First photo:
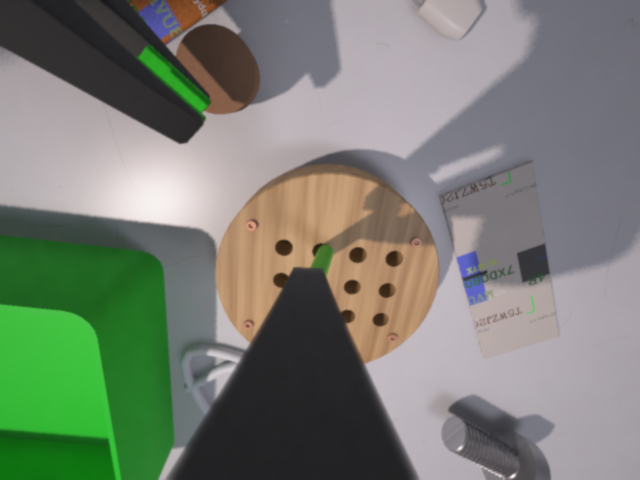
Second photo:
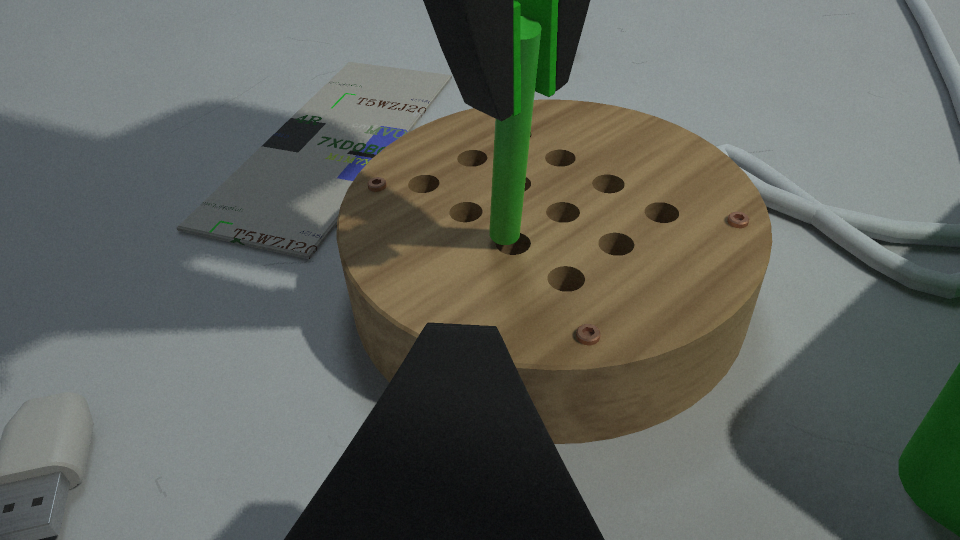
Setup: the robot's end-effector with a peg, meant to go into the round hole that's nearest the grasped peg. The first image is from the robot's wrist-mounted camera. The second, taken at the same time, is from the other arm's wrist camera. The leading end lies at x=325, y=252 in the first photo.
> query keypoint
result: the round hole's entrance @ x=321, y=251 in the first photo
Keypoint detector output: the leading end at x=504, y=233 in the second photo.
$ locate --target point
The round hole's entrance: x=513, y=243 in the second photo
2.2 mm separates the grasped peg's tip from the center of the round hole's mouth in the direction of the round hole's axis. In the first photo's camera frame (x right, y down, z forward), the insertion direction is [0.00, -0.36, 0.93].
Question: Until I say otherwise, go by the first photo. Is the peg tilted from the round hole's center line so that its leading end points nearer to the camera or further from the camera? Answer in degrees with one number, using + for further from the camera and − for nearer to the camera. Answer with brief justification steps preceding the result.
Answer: Leading end at x=325, y=252
10 mm back along its center line: x=322, y=260
If it were straight, that would be at x=326, y=262
The difference has a component of 2.0 px nearer to the camera
At about 2.21 px/mm, that's 2.0 / 2.21 = 0.9 mm
Its back end leans asin(0.9 / 10) = 5° that way, so its leading end points further from the camera
Final answer: +5
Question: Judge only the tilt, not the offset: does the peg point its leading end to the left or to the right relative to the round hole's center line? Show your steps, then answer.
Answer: Leading end at x=325, y=252
10 mm back along its center line: x=322, y=260
If it were straight, that would be at x=326, y=262
The difference has a component of 3.8 px to the left
At about 2.45 px/mm, that's 3.8 / 2.45 = 1.6 mm
Its back end leans asin(1.6 / 10) = 9° that way, so its leading end points to the right
Final answer: Right
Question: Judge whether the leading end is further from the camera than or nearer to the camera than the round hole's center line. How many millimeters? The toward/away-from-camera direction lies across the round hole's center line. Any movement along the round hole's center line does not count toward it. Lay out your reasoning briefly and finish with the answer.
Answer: The first photo: leading end at x=325, y=252, round hole at x=321, y=251
The second photo: leading end at x=504, y=233, round hole at x=513, y=243
Let g be the gap along the axis, d the offset away from the first photo's camera, and s the offset to the right in the first photo
s ≈ 2.1 mm
In the first photo it looks 0.5 mm out along the axis: 0.41 g + 0.91 d - 0.02 s = 0.5
In the second photo it looks 2.3 mm out along the axis: 0.76 g + 0.51 d + 0.39 s = 2.3
Solving: g = 2.2 mm, d = -0.4 mm
Final answer: Nearer, 0.4 mm
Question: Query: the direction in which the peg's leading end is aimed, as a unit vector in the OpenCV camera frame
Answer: [0.16, -0.28, 0.95]
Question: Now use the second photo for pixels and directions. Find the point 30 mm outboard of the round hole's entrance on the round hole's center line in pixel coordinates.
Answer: x=511, y=129
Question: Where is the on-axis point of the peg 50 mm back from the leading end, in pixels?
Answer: x=519, y=44
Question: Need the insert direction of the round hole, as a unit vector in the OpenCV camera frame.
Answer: [0.04, 0.74, 0.67]
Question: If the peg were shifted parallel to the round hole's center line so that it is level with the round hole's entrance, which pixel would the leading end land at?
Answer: x=504, y=240
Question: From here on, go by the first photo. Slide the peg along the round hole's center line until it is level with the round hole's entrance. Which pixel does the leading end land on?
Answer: x=325, y=250
